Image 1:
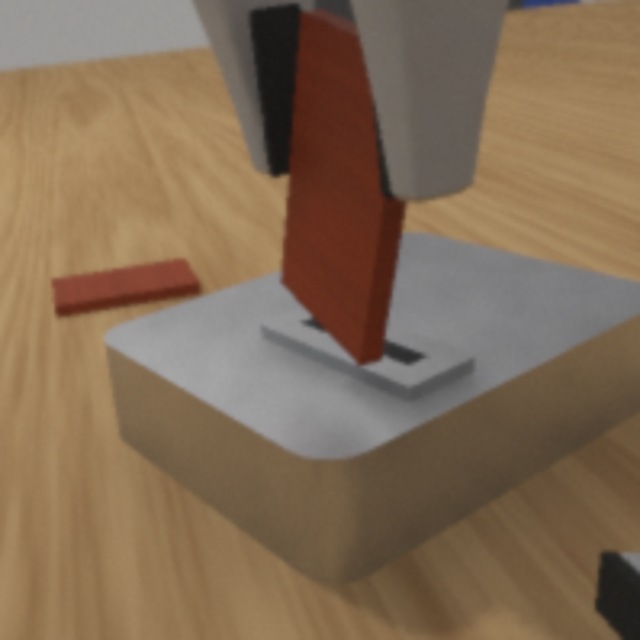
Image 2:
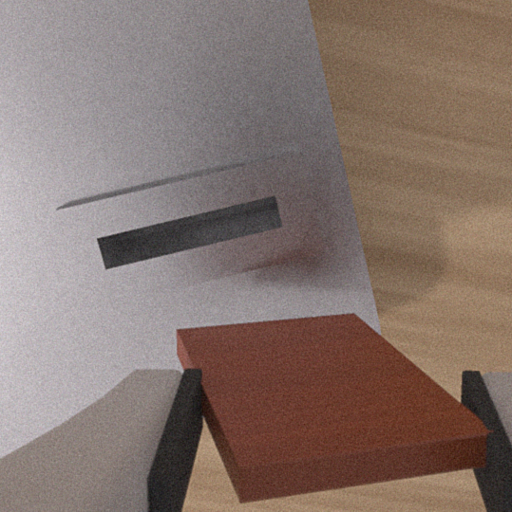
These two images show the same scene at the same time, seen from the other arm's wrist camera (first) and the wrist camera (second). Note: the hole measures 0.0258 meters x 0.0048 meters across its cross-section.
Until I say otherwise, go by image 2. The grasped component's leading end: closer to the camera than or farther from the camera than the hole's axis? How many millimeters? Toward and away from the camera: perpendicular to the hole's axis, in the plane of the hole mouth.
Farther, 11.2 mm

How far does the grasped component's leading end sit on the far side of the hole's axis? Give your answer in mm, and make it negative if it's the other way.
11.2

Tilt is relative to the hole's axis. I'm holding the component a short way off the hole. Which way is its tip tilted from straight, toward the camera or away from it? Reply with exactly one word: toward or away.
away

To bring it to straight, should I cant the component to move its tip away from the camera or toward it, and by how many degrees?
Tip toward the camera, 3°

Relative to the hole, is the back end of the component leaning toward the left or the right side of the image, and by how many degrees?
Toward the right side, 11 degrees

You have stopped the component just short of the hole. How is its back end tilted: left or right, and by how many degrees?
Right, 11°

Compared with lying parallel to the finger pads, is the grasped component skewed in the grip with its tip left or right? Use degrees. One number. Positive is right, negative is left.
-17

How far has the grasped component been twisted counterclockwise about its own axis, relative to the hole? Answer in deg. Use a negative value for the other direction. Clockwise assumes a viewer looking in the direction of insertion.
-13

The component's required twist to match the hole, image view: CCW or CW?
CCW

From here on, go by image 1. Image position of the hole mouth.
(360, 338)

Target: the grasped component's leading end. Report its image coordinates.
(327, 320)

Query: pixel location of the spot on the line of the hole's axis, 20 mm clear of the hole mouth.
(356, 221)

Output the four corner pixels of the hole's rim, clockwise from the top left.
(299, 322), (319, 314), (429, 356), (408, 365)

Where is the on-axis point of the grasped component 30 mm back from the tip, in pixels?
(350, 118)

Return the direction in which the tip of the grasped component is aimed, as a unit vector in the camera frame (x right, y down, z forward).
[-0.03, 0.83, 0.56]

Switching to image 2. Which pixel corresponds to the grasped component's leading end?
(267, 332)

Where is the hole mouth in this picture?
(190, 232)

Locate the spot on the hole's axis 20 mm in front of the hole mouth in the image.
(181, 274)

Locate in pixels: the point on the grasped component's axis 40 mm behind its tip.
(371, 464)

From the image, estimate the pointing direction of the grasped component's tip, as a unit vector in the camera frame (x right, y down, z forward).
[-0.29, -0.13, 0.95]

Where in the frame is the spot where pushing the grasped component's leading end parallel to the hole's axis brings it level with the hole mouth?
(265, 308)

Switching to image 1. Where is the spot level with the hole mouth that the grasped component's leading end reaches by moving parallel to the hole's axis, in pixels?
(329, 379)

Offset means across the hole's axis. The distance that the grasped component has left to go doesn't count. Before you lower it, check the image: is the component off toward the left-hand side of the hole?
Yes

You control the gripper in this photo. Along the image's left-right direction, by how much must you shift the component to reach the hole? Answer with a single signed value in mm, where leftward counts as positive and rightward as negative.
-5.0 mm
